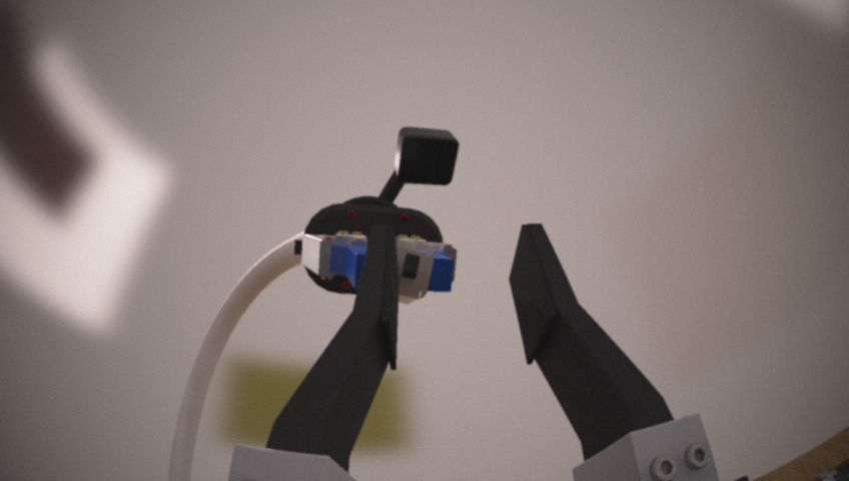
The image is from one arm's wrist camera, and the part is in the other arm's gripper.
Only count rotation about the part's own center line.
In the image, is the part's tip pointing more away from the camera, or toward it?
toward
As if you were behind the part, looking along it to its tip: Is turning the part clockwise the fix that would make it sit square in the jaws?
yes
